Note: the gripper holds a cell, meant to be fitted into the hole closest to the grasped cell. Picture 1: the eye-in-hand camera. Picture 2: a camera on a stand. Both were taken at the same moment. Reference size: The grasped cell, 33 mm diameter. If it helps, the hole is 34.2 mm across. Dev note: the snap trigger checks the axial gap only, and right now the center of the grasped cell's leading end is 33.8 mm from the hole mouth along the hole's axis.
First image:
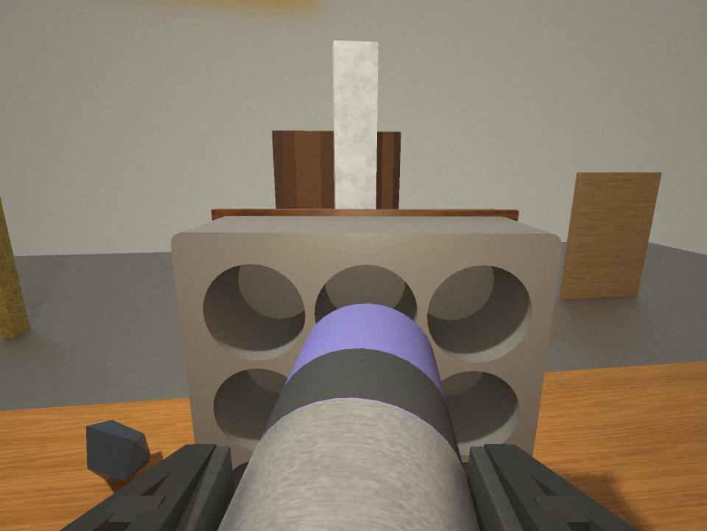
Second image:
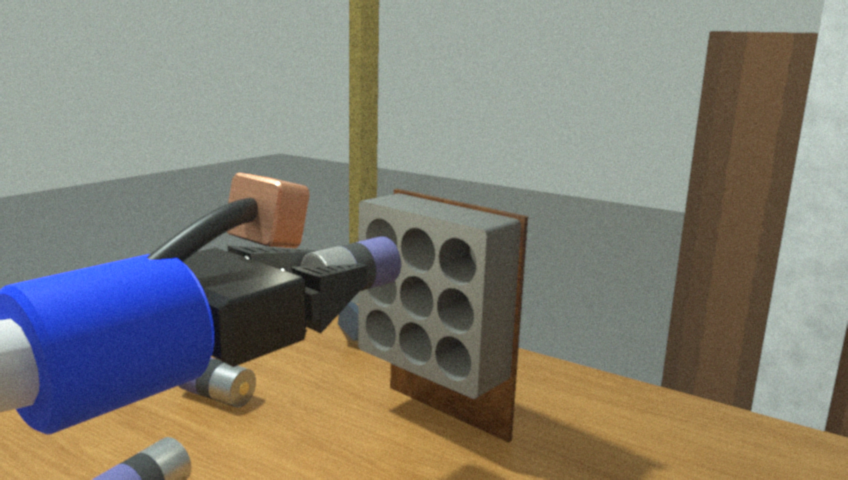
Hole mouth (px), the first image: (365, 314)
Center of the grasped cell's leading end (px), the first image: (367, 366)
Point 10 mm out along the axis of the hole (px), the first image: (366, 327)
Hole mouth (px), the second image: (417, 250)
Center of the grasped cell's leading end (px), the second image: (385, 259)
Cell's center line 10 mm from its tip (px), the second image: (374, 262)
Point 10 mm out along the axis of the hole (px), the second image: (408, 253)
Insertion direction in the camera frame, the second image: [0.66, -0.19, 0.73]
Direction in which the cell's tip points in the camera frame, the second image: [0.70, -0.18, 0.69]
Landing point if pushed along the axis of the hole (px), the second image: (417, 250)
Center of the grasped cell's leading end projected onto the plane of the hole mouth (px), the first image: (365, 314)
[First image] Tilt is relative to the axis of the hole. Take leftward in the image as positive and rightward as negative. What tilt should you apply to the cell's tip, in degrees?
3°
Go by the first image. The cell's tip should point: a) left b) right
a
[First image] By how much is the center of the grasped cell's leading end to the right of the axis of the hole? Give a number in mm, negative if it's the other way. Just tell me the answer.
0
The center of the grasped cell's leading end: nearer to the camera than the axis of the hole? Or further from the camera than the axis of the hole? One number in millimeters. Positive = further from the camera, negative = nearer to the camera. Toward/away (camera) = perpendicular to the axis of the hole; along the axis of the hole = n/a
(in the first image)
0
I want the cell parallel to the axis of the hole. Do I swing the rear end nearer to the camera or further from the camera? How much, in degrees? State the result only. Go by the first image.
0 deg
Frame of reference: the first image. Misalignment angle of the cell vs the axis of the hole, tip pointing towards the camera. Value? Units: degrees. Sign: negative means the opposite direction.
0
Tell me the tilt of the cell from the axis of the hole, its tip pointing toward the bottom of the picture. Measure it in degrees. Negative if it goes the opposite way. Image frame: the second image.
1
